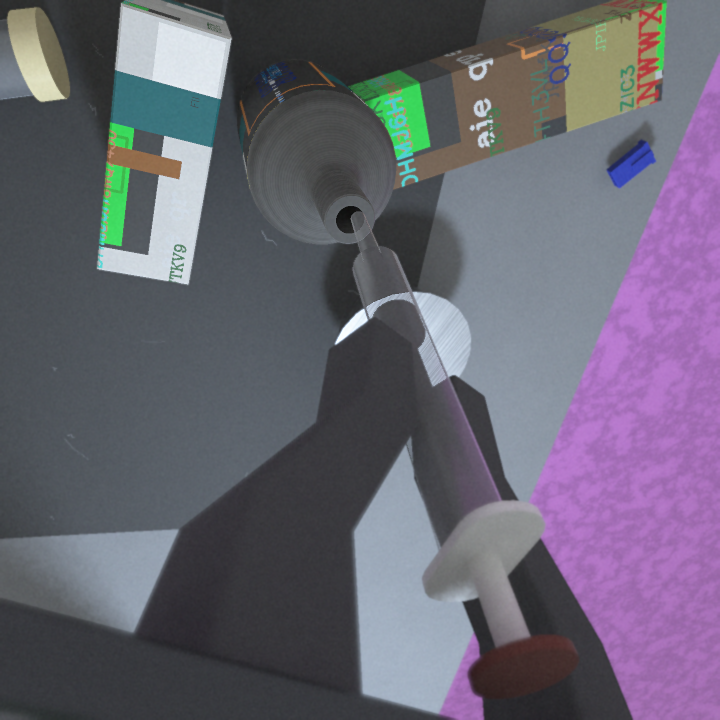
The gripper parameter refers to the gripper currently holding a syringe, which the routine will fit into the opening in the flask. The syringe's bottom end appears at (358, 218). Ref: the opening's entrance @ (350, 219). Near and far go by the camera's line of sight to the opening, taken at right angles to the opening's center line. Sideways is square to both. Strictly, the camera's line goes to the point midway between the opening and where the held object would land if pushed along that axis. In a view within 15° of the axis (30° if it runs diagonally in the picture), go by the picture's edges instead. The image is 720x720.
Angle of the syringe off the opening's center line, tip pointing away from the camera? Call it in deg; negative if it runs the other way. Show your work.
If it were straight, the syringe would be seen about 24° from end-on
It's seen about 29° from end-on
Its tail end leans 29 - 24 = 5° further from the camera, so its tip points nearer to the camera
=> -5

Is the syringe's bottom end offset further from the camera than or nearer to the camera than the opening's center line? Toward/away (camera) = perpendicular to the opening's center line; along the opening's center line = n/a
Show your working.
Tip at (358, 218), opening at (350, 219)
Gap along the axis ≈ 7.5 mm
Pushed straight in, it lands at (352, 208)
Its miss has a component of 9.0 px nearer to the camera
Scale that way ≈ 3.49 px/mm
Offset = 9.0 / 3.49 = 2.6 mm
=> Nearer

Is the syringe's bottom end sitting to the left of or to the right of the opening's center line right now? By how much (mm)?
Right, 2.0 mm

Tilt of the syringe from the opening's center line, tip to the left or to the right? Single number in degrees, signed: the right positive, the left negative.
5
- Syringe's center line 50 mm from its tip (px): (401, 337)
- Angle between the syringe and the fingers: 12 degrees
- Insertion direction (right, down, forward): [-0.22, -0.55, 0.81]
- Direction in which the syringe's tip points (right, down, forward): [-0.17, -0.64, 0.75]
